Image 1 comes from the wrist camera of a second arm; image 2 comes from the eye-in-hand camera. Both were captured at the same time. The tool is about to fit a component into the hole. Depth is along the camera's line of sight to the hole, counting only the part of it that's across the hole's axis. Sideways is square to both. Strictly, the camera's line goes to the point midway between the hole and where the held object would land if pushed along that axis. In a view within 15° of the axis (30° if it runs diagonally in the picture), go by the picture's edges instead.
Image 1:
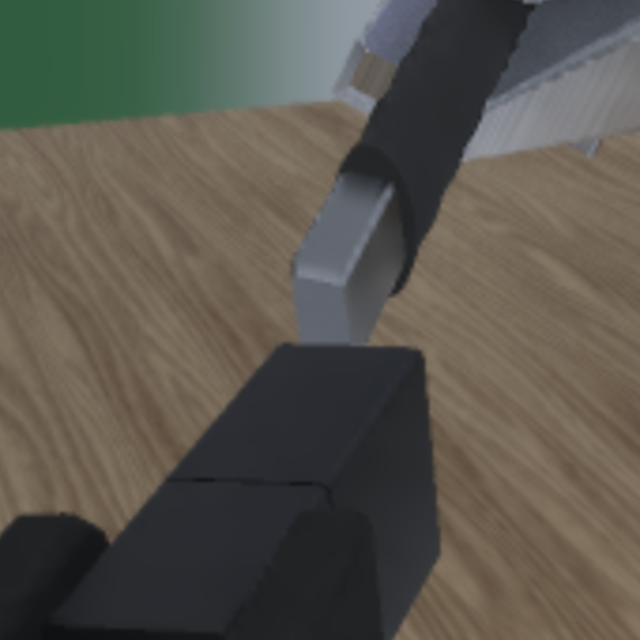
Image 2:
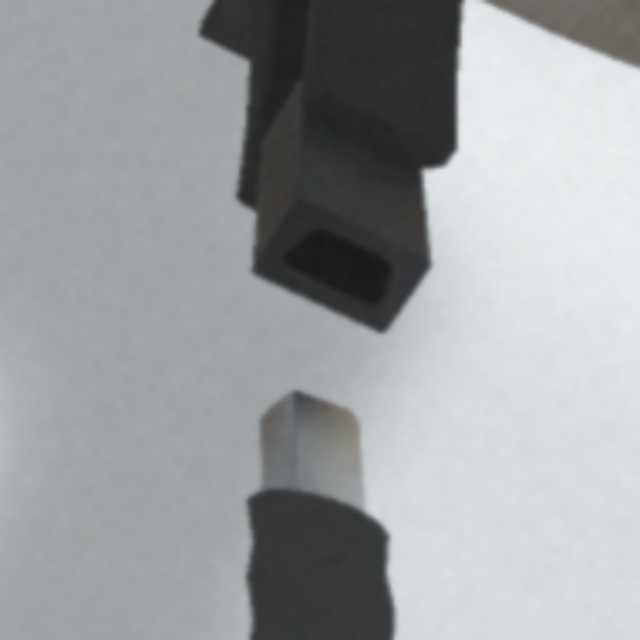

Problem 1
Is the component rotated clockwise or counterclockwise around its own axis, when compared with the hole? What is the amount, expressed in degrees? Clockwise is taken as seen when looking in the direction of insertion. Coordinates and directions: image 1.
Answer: 0°

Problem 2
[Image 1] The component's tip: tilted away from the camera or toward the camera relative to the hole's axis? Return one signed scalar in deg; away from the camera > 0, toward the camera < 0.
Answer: 1

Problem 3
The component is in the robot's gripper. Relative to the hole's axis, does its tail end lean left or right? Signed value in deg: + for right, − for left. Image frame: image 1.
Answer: -8

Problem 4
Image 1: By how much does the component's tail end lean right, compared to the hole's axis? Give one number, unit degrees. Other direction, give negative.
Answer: -8
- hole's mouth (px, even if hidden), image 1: [358, 453]
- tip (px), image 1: [322, 324]
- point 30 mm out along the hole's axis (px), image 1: [518, 219]
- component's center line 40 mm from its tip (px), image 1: [465, 45]
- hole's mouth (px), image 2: [341, 267]
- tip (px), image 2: [314, 412]
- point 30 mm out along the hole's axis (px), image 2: [343, 487]
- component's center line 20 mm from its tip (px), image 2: [322, 602]
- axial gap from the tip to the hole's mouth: 1.20 cm
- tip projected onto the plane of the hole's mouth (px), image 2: [315, 332]
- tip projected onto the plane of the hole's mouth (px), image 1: [238, 428]
